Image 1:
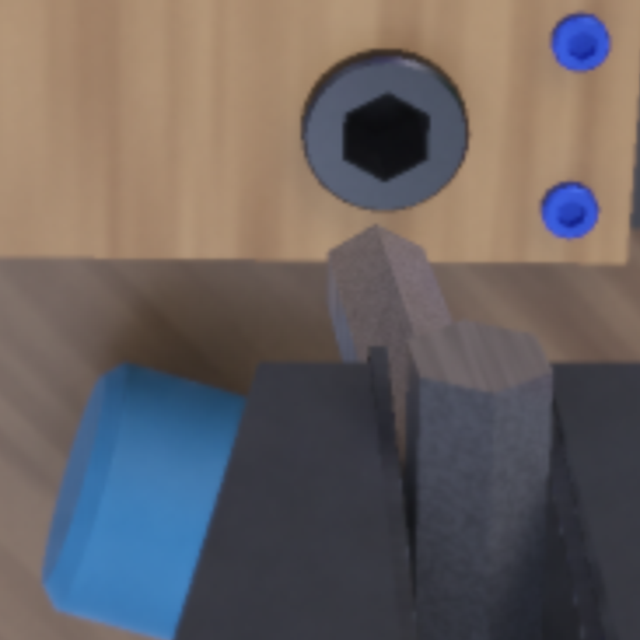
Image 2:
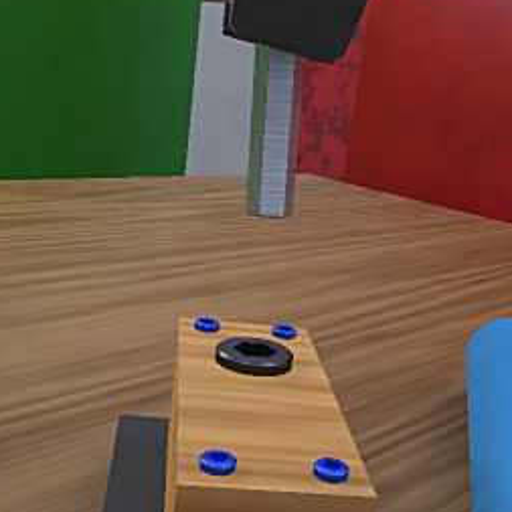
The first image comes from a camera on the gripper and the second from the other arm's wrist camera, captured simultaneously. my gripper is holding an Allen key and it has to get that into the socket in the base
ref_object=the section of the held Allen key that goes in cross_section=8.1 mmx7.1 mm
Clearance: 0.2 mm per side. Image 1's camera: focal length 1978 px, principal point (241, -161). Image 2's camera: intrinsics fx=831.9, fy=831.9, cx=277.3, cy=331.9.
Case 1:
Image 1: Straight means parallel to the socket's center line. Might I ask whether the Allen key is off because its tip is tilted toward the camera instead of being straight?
No

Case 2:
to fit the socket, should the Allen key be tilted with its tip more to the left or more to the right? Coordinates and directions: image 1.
right

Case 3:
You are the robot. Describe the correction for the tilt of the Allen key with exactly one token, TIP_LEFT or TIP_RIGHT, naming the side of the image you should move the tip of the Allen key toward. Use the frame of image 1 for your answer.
TIP_RIGHT

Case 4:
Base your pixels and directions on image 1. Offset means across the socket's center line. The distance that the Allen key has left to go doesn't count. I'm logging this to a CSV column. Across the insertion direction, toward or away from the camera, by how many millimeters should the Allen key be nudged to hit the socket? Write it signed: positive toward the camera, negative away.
-1
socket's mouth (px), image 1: (386, 137)
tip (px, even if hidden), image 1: (374, 272)
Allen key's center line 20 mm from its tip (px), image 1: (419, 411)
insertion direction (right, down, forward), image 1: [0.00, -0.28, 0.96]
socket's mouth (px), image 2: (255, 349)
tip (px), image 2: (268, 215)
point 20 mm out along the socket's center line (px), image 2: (268, 244)
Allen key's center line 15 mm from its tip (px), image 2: (274, 125)
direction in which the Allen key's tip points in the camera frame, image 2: [-0.07, 0.97, 0.25]
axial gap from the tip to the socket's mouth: 26 mm
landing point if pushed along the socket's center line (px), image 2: (251, 354)
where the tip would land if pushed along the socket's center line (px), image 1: (354, 126)
